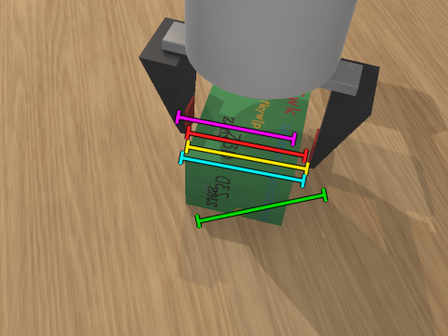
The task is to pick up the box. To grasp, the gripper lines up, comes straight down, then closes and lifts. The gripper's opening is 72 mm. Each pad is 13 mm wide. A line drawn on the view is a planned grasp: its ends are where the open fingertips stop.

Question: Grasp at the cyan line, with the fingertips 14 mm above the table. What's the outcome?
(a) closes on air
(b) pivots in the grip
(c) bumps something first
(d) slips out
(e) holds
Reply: e
